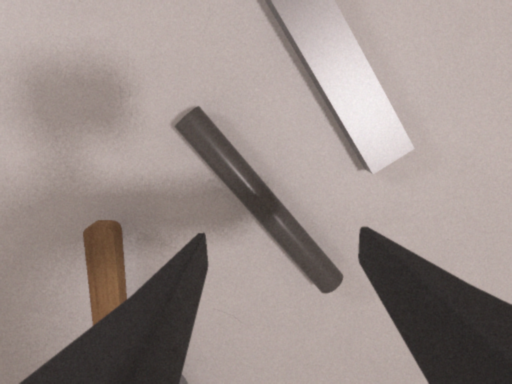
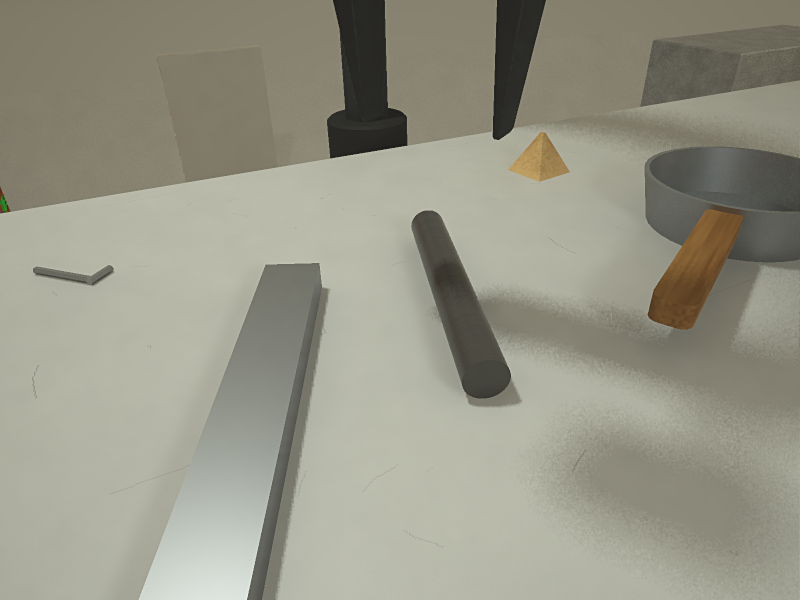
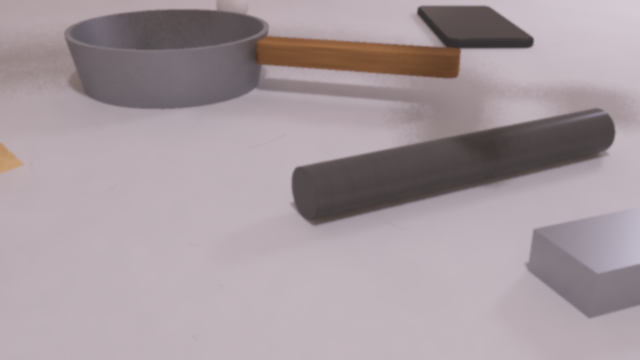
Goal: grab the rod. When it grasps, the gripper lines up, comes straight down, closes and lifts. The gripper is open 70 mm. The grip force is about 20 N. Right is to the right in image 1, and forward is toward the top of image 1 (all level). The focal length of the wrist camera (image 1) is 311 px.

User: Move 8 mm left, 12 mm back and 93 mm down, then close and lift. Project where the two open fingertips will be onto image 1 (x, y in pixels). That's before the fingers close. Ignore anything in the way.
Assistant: [215, 210] and [307, 207]

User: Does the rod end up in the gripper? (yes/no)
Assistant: no

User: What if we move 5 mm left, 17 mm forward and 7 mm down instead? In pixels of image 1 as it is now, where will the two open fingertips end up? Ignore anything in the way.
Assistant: [197, 210] and [345, 204]

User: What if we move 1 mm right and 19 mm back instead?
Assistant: [210, 285] and [356, 280]

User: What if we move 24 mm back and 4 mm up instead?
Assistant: [208, 299] and [356, 294]

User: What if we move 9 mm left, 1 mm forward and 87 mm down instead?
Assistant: [213, 196] and [308, 192]
